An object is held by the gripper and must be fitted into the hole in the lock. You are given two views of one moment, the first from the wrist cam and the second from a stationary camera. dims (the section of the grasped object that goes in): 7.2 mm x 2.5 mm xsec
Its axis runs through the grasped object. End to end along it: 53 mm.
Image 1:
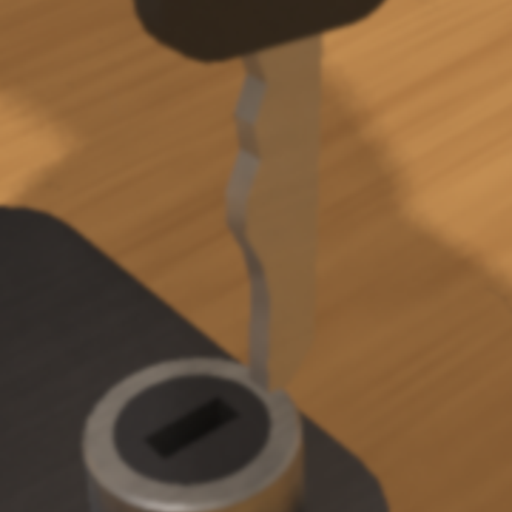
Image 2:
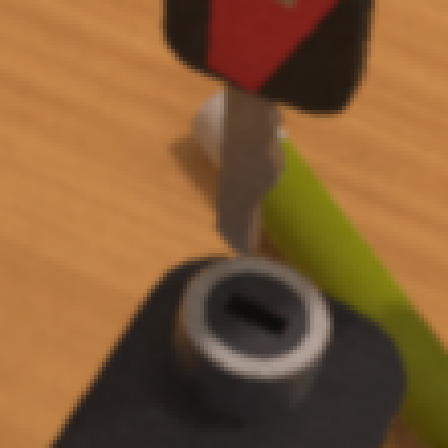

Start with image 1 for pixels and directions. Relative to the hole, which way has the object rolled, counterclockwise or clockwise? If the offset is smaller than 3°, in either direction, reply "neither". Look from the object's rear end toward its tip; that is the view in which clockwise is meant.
neither
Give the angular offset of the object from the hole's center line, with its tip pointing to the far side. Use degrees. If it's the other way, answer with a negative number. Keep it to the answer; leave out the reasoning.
-7.1
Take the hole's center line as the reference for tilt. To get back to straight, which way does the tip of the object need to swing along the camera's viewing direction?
Away from the camera
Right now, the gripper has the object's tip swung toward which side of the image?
Left
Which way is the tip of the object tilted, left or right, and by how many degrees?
Left, 4.0 degrees
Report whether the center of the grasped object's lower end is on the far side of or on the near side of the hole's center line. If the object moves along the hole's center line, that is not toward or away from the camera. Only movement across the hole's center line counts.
Near side
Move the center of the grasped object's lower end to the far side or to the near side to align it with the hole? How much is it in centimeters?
Far side, 0.10 cm
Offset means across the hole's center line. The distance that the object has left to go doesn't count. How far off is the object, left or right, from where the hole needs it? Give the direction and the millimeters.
6.5 mm right
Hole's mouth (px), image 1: (191, 427)
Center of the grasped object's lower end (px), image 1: (269, 382)
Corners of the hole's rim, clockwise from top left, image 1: (142, 439), (218, 396), (241, 415), (164, 460)
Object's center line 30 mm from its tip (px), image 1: (275, 35)
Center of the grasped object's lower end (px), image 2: (244, 247)
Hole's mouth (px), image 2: (256, 315)
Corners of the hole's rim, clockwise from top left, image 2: (233, 292), (291, 320), (280, 338), (222, 309)
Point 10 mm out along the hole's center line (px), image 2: (273, 265)
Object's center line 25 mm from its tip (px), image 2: (256, 112)
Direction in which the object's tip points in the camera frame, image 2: [0.07, 0.54, 0.84]
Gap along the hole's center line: 0.50 cm
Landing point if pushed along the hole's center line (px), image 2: (236, 272)
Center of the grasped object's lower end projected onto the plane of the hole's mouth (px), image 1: (271, 429)
